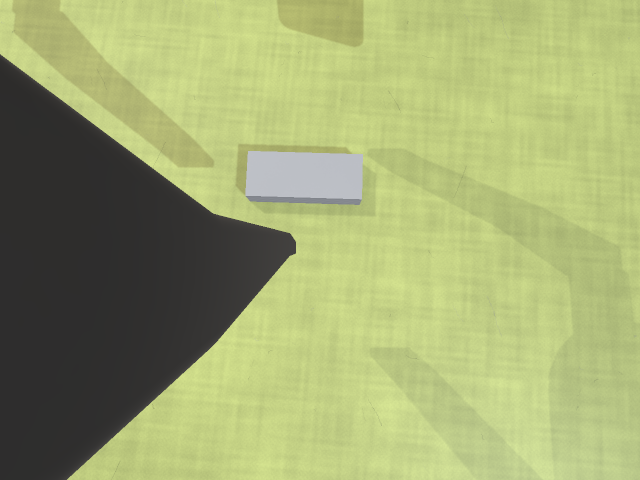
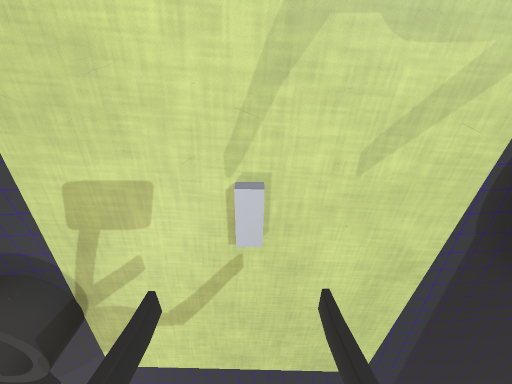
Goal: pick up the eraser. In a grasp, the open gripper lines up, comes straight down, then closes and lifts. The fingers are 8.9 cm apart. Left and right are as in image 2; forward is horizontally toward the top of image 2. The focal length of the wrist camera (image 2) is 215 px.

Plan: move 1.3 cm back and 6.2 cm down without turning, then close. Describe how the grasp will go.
The fingers miss it, and close on air.

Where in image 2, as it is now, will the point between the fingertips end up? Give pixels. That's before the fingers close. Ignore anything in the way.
[244, 242]

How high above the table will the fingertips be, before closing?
1.4 cm

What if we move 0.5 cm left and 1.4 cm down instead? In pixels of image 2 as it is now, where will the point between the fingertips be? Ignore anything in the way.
[232, 280]

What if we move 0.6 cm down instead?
[240, 290]

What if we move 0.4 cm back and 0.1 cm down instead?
[239, 303]

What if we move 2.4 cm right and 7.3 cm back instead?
[276, 365]

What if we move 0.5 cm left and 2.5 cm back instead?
[231, 326]

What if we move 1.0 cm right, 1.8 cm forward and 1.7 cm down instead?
[256, 253]

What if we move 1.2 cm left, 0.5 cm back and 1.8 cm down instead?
[222, 279]

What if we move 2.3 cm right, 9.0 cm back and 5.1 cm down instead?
[269, 311]
